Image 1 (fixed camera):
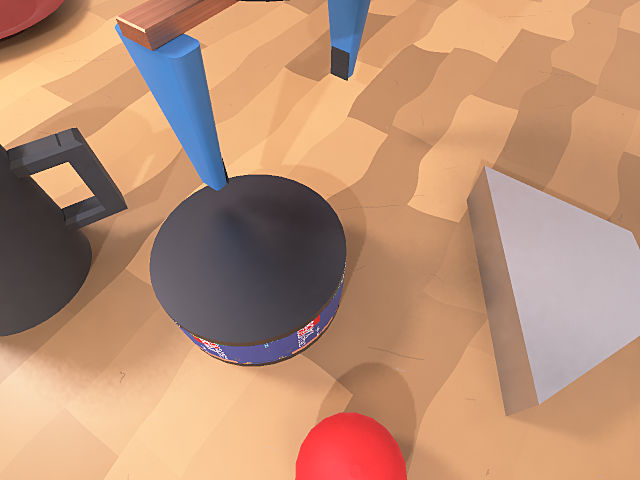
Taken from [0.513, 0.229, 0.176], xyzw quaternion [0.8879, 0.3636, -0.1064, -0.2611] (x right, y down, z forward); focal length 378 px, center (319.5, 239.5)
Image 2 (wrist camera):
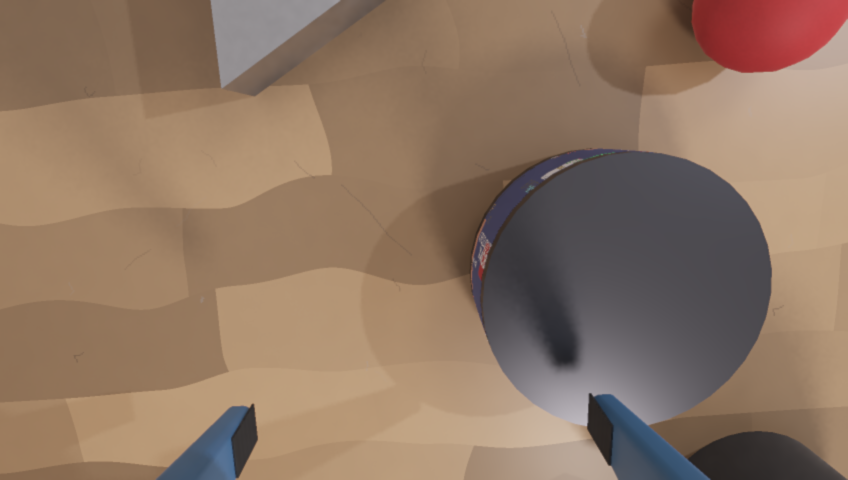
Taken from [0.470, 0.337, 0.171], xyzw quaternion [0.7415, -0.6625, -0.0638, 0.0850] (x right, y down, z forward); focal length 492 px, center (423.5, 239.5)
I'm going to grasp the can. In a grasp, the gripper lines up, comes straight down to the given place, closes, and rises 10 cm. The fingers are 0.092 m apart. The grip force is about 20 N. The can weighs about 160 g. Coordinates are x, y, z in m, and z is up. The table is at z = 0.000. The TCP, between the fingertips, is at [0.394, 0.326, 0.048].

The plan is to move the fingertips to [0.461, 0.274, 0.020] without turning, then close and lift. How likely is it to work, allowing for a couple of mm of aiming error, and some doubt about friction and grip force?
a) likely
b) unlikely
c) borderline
c

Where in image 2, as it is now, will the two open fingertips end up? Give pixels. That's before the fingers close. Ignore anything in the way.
[464, 191] and [760, 183]

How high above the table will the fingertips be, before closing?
0.020 m

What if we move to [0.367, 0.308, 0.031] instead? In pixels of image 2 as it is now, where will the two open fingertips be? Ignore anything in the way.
[327, 471] and [609, 461]

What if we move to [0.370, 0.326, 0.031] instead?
[270, 458] and [555, 448]
